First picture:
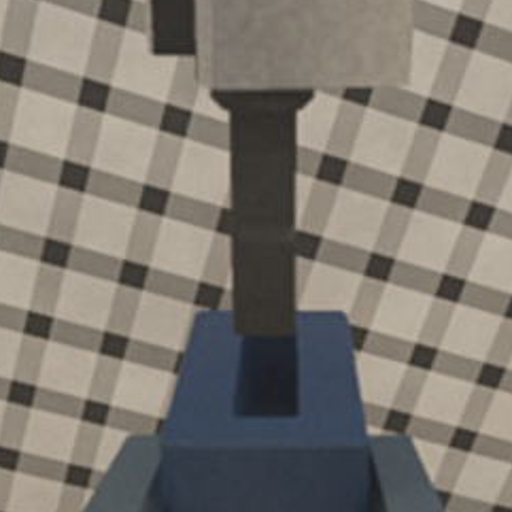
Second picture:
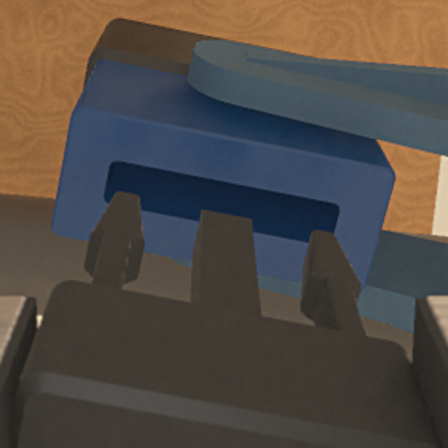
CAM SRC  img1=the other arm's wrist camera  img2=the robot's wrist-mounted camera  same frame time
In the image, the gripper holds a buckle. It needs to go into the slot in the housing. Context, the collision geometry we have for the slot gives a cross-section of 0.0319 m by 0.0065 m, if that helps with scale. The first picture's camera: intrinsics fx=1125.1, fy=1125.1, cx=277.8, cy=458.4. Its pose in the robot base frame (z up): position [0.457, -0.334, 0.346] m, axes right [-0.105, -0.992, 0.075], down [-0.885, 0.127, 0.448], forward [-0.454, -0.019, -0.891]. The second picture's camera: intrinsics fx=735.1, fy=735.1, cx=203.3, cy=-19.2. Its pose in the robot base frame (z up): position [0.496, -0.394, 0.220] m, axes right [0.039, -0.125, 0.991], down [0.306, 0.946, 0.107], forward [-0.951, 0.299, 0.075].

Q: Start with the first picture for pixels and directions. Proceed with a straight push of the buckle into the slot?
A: Yes. It's lined up and straight, so guide it straight in.

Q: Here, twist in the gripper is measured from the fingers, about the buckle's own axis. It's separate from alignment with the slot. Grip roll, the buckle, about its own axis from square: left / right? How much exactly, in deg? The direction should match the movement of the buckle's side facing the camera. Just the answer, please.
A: left, 12 deg
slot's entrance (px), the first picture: [268, 364]
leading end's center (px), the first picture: [266, 296]
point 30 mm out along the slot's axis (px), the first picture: [266, 71]
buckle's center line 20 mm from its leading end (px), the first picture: [265, 98]
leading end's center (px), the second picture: [221, 233]
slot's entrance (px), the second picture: [221, 203]
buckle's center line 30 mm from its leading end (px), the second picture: [226, 419]
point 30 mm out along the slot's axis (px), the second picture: [226, 357]
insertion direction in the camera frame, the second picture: [0.01, -0.19, 0.98]
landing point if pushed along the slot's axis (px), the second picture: [221, 204]
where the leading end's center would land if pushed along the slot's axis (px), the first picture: [267, 364]
